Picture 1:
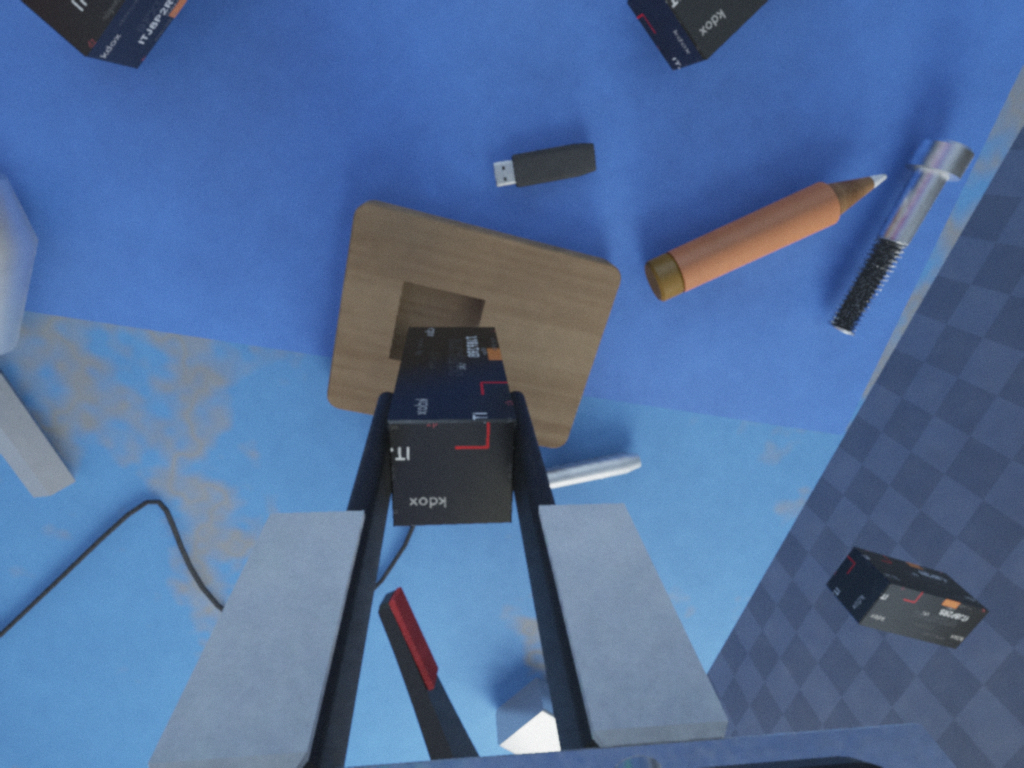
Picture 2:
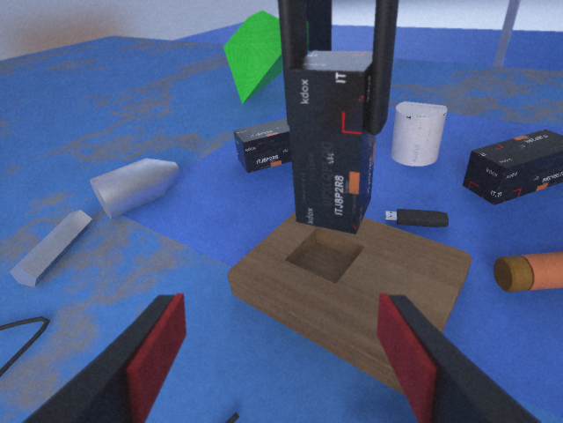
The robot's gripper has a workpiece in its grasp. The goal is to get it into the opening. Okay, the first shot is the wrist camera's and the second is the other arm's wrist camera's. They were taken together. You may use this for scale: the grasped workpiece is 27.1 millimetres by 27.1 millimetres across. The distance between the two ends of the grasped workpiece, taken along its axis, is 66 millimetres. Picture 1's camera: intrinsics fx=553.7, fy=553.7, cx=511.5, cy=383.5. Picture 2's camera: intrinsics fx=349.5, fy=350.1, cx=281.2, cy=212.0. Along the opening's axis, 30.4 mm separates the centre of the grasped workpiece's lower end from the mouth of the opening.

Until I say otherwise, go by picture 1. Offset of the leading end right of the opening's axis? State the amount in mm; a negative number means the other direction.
5.9
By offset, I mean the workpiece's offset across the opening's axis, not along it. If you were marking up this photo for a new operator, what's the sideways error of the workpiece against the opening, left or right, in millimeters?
Right, 5.9 mm
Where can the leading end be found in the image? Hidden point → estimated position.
(452, 366)
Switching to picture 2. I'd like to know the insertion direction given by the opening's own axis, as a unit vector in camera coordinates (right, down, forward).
[0.08, 0.80, 0.59]
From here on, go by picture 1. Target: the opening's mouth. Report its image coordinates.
(436, 329)
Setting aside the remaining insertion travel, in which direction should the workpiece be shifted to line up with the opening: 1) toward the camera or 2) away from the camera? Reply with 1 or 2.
1
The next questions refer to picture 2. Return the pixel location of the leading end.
(334, 211)
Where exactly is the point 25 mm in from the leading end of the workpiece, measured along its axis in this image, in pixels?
(334, 163)
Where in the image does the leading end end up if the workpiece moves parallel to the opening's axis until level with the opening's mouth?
(334, 259)
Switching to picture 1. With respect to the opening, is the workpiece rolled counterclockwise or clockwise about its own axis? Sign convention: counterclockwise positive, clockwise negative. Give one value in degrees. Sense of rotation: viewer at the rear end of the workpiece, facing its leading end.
13
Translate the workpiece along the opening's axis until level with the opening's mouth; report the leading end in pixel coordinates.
(452, 336)
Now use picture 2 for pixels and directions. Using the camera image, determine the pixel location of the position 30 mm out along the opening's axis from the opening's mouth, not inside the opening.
(324, 206)
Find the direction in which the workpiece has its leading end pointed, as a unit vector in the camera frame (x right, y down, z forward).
[0.08, 0.80, 0.59]
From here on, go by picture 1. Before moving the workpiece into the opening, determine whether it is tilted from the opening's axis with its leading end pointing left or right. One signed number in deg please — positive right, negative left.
0
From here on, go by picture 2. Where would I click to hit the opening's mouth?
(325, 253)
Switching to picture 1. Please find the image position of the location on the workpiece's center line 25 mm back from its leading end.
(452, 398)
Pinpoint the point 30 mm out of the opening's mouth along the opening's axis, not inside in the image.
(434, 357)
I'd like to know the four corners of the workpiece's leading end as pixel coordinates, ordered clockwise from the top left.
(410, 327), (492, 328), (491, 401), (413, 402)
